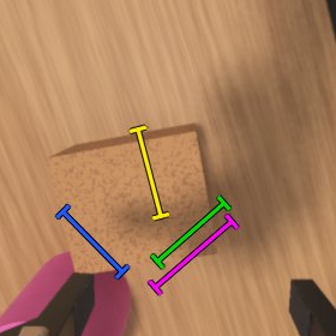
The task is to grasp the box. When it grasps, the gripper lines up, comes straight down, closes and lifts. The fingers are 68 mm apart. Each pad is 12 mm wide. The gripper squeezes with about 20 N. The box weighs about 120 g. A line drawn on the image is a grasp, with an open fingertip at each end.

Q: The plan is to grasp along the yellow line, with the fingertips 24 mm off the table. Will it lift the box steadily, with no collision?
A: No
